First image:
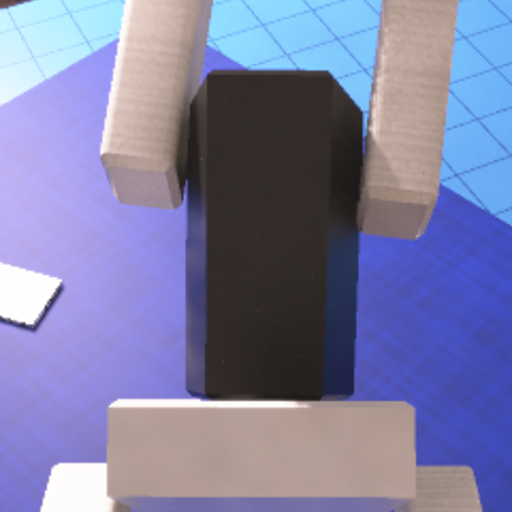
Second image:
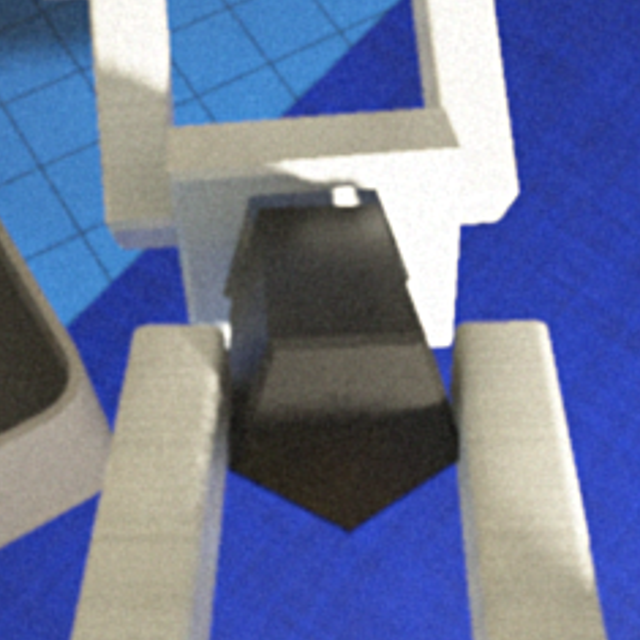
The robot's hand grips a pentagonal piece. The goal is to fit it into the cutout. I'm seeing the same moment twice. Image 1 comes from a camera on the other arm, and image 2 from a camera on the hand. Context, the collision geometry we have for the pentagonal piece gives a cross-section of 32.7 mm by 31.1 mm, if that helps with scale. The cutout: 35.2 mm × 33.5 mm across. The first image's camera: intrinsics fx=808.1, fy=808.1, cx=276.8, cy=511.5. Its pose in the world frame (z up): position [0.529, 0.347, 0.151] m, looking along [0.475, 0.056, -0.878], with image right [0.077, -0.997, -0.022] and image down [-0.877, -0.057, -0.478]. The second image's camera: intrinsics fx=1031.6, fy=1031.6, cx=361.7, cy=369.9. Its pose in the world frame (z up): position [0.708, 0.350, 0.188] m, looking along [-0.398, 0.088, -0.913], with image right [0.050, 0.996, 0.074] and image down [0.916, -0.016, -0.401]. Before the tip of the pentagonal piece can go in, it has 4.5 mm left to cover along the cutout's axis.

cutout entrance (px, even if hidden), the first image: [267, 422]
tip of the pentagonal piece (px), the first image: [267, 399]
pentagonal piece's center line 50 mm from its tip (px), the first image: [273, 114]
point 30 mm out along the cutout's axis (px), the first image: [268, 266]
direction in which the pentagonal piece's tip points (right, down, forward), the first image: [-0.02, 0.98, 0.17]
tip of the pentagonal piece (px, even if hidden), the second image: [319, 278]
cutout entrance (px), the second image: [317, 262]
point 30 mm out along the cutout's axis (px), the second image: [336, 374]
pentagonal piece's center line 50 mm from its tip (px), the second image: [347, 422]
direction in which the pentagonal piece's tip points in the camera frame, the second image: [-0.11, -0.47, 0.88]
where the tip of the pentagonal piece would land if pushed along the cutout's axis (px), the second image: [317, 263]
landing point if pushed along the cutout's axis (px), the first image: [267, 422]
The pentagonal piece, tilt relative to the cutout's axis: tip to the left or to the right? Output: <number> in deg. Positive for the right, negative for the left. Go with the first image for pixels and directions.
-0.8
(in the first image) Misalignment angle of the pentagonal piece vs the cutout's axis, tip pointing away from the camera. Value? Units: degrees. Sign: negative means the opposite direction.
14.5
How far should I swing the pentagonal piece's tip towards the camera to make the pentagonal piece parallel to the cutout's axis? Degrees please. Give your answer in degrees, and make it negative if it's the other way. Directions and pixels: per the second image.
14.5
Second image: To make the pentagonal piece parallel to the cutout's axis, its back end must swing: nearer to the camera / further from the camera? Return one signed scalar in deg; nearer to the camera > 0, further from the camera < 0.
-14.5
